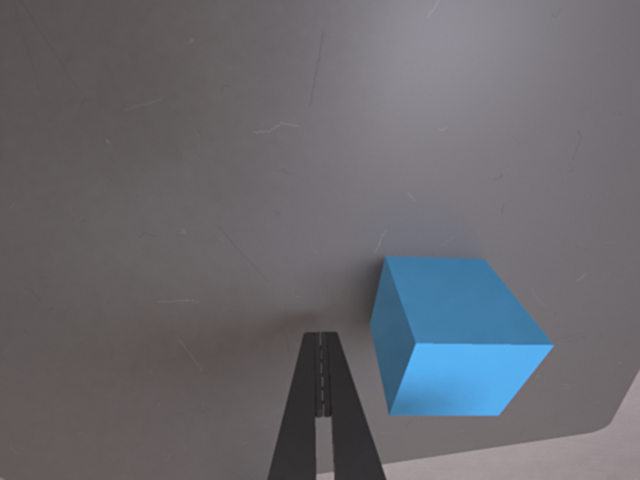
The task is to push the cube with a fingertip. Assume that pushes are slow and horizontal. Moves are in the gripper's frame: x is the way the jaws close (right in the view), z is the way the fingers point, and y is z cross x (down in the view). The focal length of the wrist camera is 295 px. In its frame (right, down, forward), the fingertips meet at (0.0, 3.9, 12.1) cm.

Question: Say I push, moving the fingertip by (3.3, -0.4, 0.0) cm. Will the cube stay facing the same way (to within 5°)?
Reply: Yes.
